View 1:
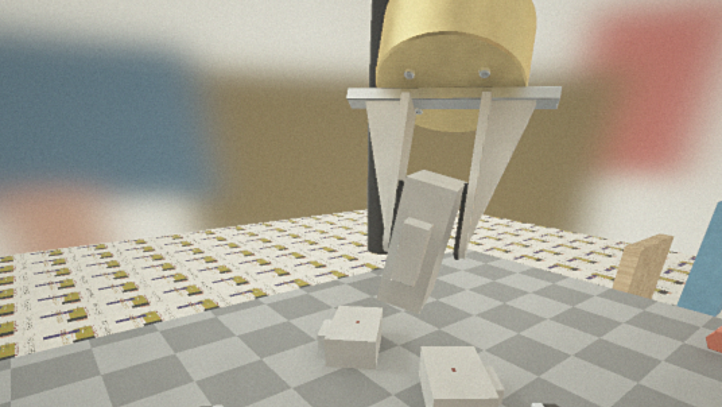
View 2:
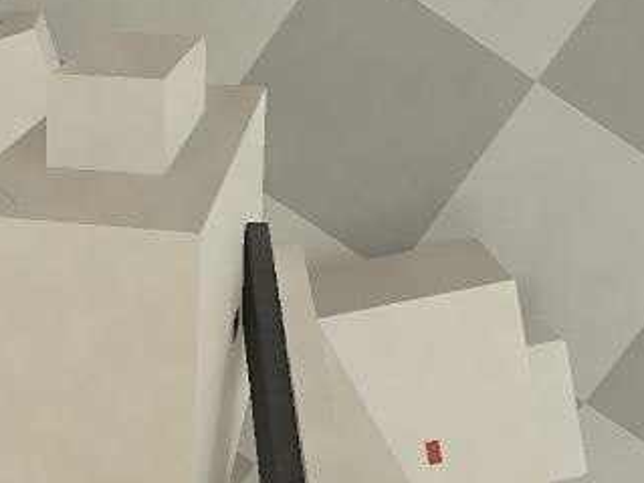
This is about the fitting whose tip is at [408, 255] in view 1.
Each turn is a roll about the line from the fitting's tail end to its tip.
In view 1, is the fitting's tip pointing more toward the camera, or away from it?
Toward

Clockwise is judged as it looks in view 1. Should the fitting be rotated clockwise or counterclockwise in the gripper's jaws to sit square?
Counterclockwise
